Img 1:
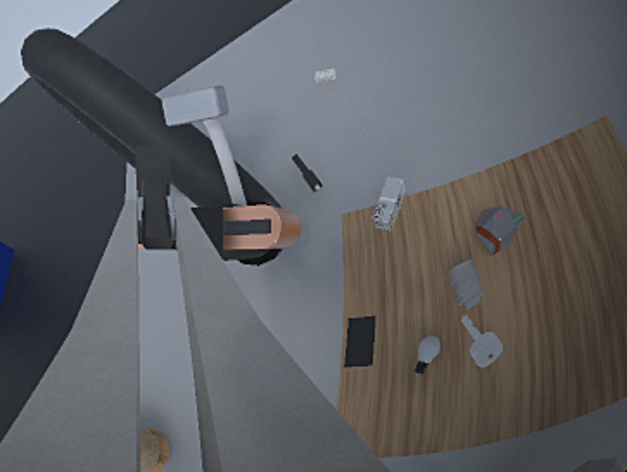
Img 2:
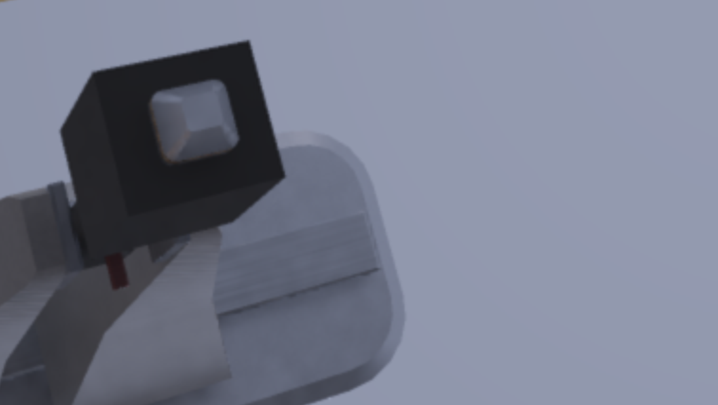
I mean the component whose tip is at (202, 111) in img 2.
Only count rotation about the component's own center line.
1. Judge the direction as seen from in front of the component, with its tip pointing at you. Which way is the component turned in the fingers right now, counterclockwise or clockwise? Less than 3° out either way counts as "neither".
neither
